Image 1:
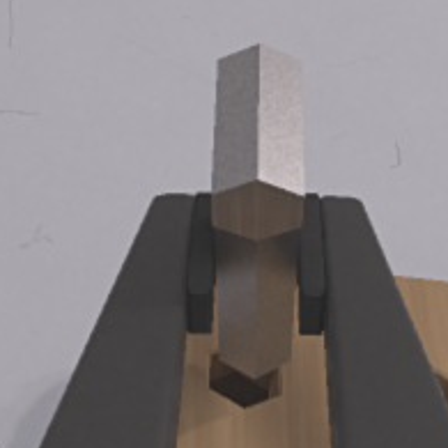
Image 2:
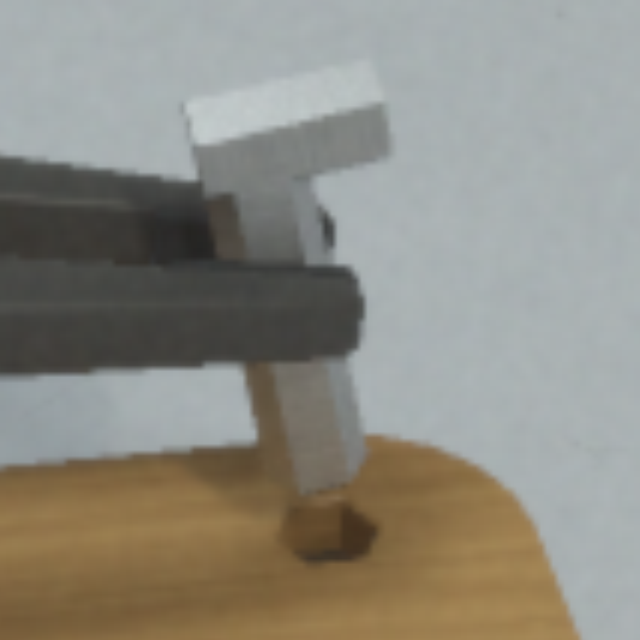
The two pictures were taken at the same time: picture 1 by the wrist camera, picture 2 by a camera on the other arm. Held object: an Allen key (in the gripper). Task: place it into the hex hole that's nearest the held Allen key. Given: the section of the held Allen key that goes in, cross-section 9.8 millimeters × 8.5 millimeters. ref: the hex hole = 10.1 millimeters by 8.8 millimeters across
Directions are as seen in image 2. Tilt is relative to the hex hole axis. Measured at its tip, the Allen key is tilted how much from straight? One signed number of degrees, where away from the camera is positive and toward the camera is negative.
-7.6°

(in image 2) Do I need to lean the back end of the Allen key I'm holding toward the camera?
Yes.

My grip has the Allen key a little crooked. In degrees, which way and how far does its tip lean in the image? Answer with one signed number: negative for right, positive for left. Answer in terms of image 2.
-12.7°

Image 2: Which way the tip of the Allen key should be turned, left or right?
It should be turned to the left.

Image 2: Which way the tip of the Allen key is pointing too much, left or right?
It points too much to the right.

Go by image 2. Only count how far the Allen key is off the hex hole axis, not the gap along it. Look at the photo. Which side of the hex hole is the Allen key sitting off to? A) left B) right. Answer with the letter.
A
